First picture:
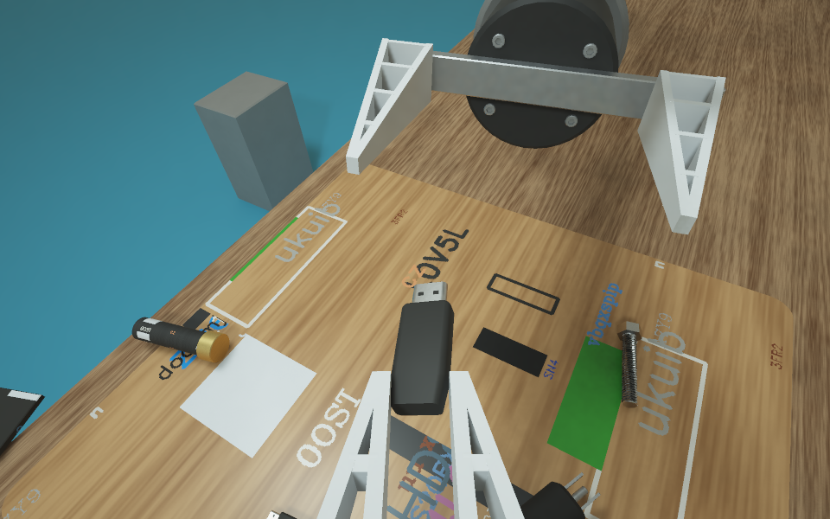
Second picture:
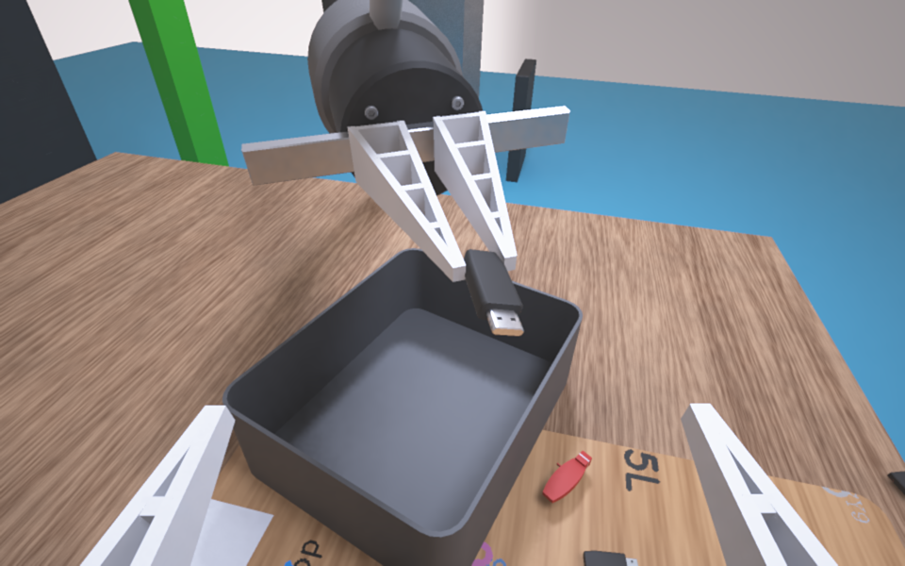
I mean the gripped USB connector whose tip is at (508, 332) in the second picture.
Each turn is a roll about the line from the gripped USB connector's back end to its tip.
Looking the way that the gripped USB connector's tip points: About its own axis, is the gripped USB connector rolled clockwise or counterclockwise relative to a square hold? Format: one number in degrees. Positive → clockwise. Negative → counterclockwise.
-15.8
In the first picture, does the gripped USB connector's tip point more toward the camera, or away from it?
away
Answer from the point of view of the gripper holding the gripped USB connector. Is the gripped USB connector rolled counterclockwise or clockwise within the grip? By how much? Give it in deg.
counterclockwise, 15.8°
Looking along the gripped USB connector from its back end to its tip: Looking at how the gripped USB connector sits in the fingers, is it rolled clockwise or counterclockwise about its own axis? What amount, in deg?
counterclockwise, 15.8°
